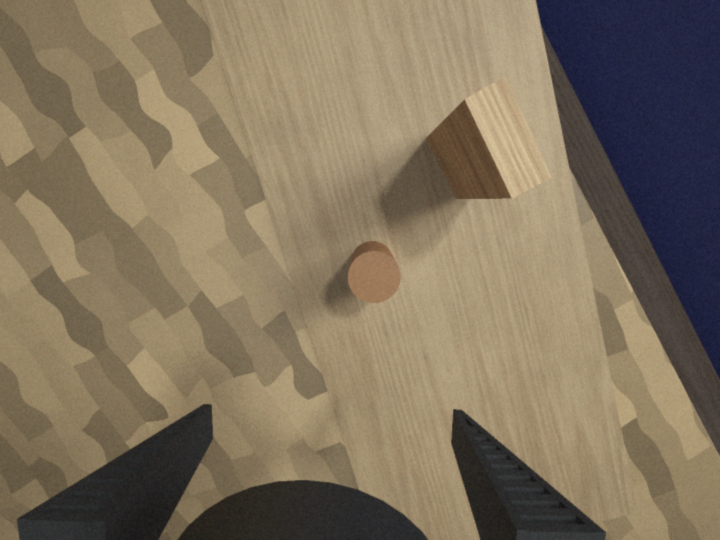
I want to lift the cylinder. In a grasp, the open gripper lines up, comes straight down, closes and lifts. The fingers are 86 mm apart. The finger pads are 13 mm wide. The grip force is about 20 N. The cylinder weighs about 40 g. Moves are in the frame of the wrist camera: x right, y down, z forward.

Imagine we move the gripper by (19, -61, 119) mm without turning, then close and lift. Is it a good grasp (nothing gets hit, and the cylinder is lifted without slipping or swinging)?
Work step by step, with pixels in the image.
Open fingertips: (307, 259) and (439, 262)
Their height above the table: 32 mm
Way in: clear.
The fingers overlap it by 27 mm from their tips.
Width at the pads: 30 mm
Once gripped, the pads press on it head-on.
Weight: about 40 g
Center of mass: (373, 268), 6 mm horizontally from the middle of where it's gripped
The pads can hold that.
Answer: Yes.

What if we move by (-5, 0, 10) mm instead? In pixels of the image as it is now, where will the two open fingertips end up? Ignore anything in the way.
(209, 412) and (433, 416)

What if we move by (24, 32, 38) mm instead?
(296, 462) and (487, 466)
